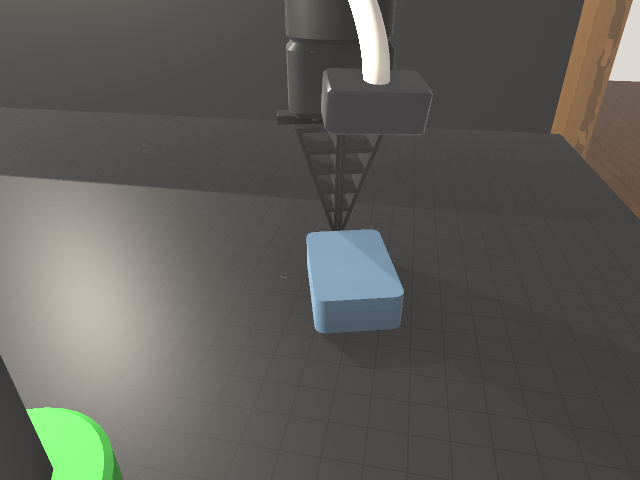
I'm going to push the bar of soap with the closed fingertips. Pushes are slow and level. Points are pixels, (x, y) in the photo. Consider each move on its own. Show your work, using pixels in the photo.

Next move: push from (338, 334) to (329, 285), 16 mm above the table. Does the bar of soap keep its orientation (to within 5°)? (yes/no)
Center of mass: (349, 276)
Looking along the push, its line passes 16 mm left of the center of mass.
Pushing on the left turns it clockwise.
Answer: no

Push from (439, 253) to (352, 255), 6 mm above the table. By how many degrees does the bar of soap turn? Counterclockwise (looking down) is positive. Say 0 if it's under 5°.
Center of mass: (349, 276)
Looking along the push, its line passes 37 mm right of the center of mass.
Pushing on the right turns it counterclockwise.
Answer: 27

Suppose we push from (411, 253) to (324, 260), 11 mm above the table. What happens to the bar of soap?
Center of mass: (349, 276)
Looking along the push, its line passes 25 mm right of the center of mass.
Pushing on the right turns it counterclockwise.
Answer: It slides, and turns counterclockwise by about 45° (seen from above).
